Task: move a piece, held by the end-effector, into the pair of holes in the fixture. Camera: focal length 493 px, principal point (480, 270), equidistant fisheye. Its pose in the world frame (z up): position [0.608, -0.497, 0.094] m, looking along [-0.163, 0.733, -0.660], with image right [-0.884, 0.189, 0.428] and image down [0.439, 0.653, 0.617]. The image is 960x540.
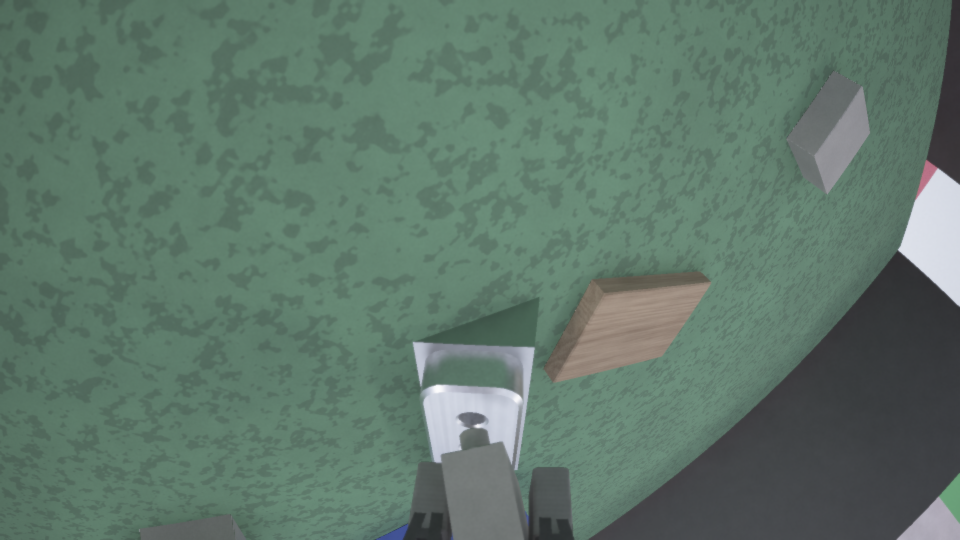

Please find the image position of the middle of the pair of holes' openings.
(472, 434)
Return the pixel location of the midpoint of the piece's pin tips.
(479, 444)
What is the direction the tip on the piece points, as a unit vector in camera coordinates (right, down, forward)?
[-0.17, -0.74, 0.65]
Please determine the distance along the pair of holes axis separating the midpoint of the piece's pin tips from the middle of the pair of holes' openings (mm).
14 mm
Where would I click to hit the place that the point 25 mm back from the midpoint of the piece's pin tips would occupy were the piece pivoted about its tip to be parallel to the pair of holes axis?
(473, 527)
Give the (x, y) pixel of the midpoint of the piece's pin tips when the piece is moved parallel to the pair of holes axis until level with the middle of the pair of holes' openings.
(482, 404)
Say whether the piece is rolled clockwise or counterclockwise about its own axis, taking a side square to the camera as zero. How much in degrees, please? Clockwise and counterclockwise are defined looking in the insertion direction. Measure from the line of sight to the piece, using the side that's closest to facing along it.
counterclockwise, 6 deg
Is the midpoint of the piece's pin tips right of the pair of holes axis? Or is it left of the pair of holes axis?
right
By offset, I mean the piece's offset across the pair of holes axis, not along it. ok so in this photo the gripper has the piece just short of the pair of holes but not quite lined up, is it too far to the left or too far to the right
too far to the right
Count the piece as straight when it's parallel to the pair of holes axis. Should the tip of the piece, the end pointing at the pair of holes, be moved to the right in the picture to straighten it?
Yes
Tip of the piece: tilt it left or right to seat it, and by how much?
Right by 13°
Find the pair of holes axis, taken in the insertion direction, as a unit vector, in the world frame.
[-0.47, 0.10, -0.88]
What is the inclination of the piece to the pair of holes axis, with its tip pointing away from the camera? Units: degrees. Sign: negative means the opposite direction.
-5
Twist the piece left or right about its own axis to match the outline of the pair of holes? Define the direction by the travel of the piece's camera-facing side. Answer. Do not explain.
right
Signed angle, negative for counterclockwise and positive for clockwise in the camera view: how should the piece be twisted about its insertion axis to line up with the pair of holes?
10°
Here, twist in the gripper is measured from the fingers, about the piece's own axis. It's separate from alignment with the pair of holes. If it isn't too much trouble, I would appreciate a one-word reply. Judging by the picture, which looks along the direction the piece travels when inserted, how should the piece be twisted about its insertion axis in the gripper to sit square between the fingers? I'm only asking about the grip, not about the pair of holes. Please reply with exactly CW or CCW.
CW
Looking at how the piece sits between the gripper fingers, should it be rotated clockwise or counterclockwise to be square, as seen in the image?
Clockwise
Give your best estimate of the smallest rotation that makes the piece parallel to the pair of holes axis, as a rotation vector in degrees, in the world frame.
[7, 12, -3]
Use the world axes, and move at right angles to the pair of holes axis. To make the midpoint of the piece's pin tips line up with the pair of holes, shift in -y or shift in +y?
+y
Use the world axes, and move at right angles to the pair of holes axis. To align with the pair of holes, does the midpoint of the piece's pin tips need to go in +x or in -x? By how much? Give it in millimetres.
+x, 7 mm
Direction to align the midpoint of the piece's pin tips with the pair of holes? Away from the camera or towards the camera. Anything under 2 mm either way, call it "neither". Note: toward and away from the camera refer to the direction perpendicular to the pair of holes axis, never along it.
away
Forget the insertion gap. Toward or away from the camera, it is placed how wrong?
Too much toward the camera
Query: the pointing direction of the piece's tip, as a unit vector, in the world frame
[-0.28, -0.04, -0.96]
